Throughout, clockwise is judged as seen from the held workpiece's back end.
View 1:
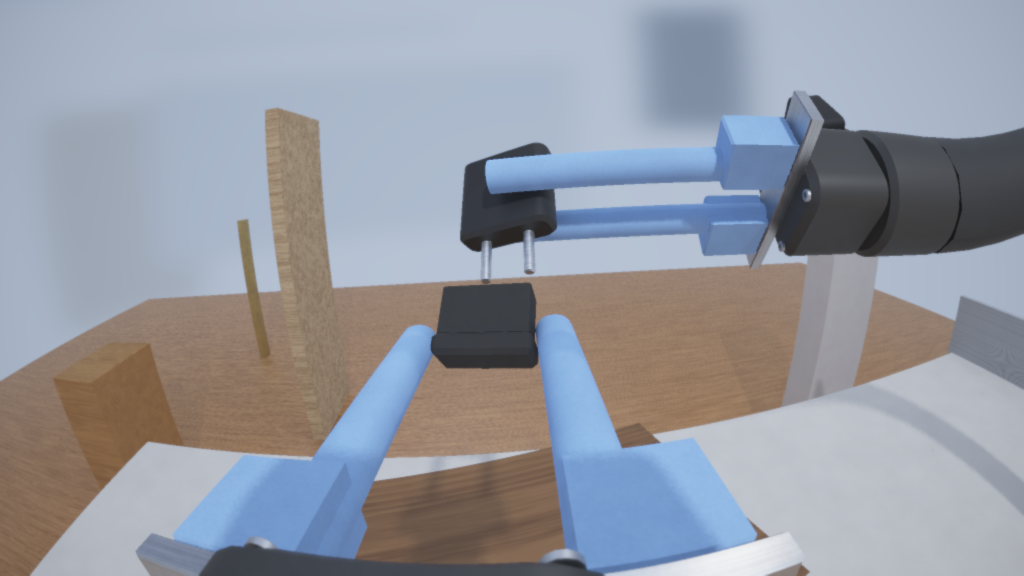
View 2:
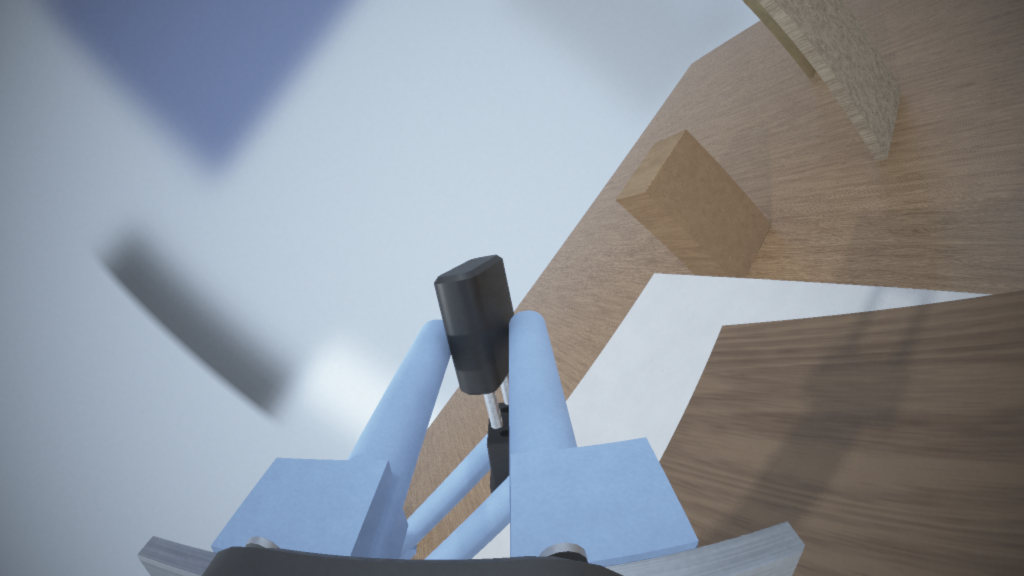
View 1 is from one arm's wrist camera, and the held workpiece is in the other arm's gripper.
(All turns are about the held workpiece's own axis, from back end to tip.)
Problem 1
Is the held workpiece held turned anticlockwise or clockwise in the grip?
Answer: clockwise
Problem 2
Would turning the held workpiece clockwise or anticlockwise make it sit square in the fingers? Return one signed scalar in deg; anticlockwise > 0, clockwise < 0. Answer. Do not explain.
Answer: 14.4
